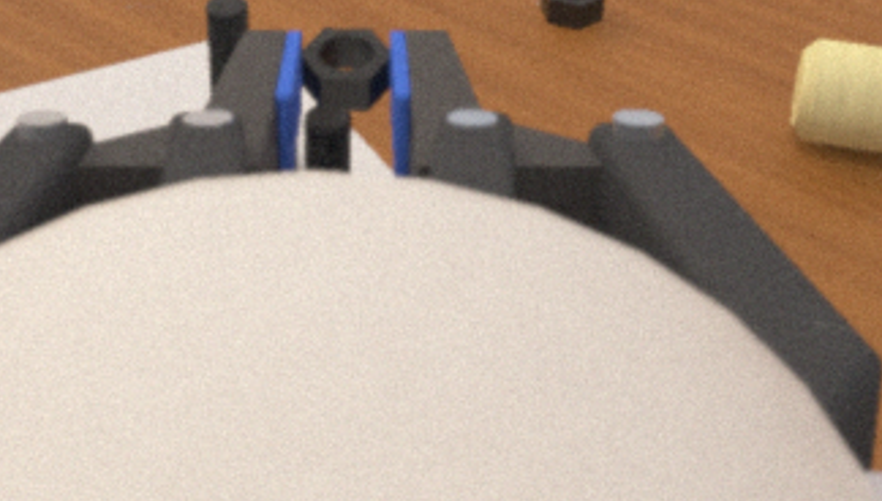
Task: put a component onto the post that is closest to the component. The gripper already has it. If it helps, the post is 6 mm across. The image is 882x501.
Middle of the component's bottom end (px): x=346, y=86
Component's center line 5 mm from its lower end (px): x=346, y=53
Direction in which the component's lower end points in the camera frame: [0.00, 0.78, 0.63]
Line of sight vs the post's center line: 56°
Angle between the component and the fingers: 68°

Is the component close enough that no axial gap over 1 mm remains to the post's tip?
No
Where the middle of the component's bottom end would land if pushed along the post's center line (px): x=346, y=122
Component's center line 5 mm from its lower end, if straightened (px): x=347, y=50

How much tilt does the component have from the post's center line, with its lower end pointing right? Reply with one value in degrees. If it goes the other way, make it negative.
1

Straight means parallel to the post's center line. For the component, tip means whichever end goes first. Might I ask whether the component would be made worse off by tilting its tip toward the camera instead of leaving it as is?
No

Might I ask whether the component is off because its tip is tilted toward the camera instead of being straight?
No

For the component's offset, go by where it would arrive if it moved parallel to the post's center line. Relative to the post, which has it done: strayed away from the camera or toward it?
toward

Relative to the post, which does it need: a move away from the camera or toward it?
away
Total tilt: 6°
